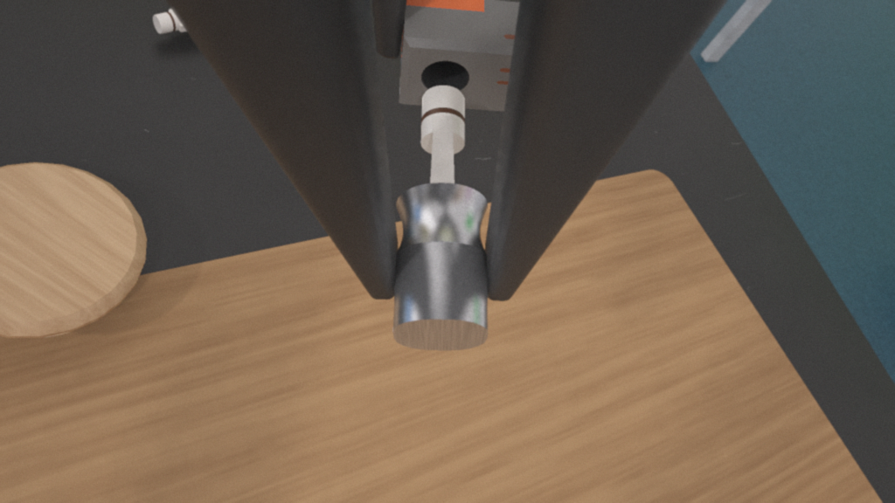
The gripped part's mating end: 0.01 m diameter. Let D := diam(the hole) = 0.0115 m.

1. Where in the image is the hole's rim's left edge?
x=421, y=77
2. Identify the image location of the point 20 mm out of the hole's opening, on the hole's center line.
x=444, y=143
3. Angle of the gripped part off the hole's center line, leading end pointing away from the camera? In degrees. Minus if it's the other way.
-3
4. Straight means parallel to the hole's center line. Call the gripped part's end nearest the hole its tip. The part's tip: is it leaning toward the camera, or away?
toward
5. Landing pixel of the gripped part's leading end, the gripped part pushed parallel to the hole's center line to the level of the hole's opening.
x=443, y=72
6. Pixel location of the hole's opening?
x=445, y=77
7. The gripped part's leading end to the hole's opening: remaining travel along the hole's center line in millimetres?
7.9 mm
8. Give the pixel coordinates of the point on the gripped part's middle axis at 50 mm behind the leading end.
x=441, y=293
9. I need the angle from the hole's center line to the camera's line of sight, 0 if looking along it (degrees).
48 deg
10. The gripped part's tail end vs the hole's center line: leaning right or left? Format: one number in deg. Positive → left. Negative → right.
0
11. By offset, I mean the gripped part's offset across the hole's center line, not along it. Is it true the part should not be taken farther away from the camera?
No
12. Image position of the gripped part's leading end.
x=443, y=98
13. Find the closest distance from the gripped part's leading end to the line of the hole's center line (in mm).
1.8 mm
